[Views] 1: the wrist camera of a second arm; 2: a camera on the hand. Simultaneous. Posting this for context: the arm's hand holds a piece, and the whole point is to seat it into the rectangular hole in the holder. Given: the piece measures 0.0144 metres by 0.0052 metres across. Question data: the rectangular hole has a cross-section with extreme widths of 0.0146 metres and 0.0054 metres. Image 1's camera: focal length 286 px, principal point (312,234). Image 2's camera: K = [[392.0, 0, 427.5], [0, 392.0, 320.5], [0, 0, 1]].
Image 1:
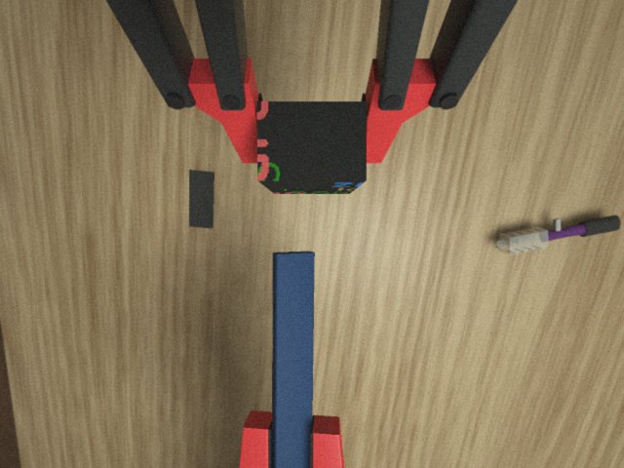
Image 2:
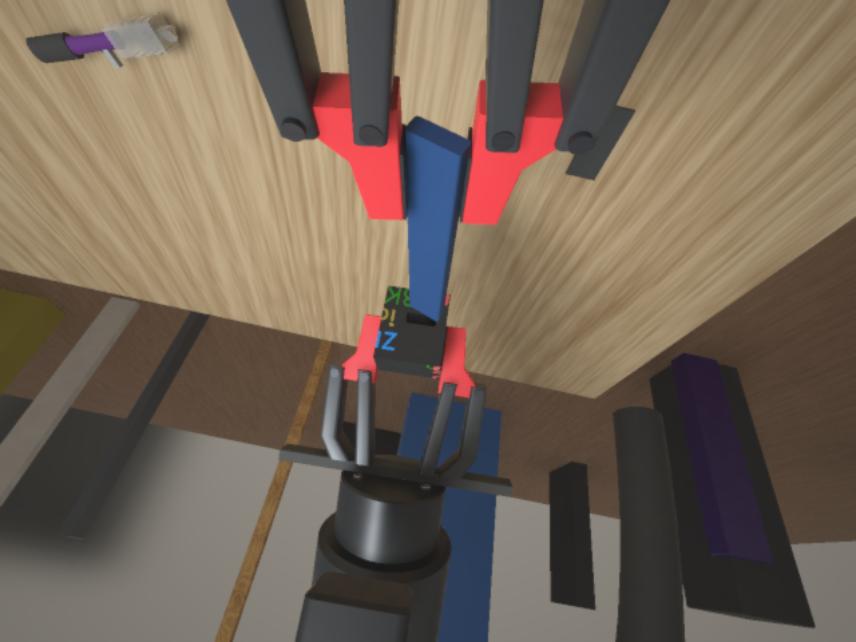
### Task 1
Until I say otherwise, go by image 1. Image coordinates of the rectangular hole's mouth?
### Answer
(302,189)
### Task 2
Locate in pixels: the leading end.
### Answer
(293,252)
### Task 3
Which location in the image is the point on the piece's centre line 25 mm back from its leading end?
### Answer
(293,321)
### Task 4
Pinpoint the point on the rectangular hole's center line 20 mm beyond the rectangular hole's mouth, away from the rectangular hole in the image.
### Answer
(302,244)
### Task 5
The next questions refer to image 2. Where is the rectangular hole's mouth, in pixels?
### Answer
(421,319)
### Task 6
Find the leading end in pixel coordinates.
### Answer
(426,309)
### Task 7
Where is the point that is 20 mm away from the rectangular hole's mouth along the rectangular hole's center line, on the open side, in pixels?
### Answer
(421,301)
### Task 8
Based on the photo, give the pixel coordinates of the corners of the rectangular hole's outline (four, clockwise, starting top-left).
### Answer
(407,312), (437,316), (435,326), (405,322)
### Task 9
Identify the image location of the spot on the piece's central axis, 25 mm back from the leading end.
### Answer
(428,279)
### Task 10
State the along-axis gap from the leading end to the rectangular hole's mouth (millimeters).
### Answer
22
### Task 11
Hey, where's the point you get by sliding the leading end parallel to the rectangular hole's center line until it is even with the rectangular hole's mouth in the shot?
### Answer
(426,328)
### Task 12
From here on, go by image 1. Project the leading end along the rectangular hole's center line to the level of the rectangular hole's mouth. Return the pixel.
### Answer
(293,188)
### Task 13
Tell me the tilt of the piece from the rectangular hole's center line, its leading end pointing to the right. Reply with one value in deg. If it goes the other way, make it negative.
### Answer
+0.7
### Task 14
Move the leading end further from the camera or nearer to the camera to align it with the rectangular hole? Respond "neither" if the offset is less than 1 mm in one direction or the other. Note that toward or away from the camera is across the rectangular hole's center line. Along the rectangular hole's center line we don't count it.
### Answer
Further
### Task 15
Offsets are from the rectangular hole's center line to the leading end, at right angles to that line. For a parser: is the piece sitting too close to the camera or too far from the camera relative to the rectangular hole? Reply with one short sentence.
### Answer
It is too close to the camera.
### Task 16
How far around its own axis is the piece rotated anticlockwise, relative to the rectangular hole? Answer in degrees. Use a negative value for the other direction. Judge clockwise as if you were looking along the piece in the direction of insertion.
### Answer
-23.7
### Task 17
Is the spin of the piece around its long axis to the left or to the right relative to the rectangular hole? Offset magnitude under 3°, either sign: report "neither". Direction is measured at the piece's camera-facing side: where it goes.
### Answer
Right
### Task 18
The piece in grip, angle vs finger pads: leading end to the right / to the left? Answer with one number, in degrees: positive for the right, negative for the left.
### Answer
+0.7
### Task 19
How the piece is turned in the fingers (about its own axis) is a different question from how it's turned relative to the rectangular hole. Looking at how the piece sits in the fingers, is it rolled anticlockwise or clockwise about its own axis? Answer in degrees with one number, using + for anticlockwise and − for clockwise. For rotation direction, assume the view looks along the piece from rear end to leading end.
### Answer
-29.6
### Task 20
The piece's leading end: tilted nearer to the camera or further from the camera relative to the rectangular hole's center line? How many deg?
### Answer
1.7° nearer
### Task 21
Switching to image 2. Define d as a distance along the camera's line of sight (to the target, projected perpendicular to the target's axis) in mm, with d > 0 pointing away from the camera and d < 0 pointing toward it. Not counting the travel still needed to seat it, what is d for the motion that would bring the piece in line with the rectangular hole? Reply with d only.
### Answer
5
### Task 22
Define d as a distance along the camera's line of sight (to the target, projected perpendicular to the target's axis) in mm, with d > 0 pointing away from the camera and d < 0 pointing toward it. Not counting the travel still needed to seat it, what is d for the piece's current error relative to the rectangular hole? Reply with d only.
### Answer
-5
